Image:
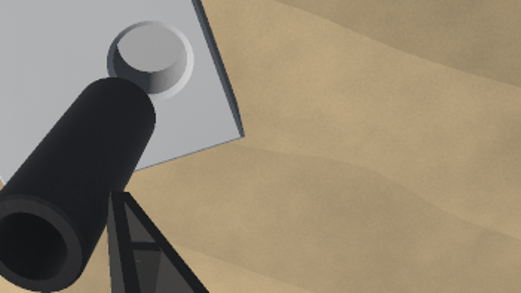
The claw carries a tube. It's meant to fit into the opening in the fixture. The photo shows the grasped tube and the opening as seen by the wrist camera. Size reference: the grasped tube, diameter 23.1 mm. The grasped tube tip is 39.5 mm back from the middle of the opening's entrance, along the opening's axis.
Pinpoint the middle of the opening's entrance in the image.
(149, 62)

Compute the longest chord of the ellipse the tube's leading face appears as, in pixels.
82 px

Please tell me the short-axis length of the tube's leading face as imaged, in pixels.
74 px

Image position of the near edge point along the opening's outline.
(153, 26)

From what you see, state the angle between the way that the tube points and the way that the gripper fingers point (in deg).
18°

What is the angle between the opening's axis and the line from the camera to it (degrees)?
21°

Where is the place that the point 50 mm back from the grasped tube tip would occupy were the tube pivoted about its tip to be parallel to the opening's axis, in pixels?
(99, 214)

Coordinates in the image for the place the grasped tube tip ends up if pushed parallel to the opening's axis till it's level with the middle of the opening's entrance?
(122, 65)

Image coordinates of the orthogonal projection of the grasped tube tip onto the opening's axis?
(146, 113)

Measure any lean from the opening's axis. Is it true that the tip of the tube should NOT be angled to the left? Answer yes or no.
no

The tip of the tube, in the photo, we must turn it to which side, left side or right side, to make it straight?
left

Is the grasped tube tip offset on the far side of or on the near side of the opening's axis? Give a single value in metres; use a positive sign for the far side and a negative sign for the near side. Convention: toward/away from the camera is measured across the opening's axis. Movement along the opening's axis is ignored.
0.0017

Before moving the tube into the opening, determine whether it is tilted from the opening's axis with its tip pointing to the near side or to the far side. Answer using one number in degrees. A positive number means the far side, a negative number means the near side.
1

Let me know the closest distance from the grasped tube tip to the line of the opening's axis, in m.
0.0087 m
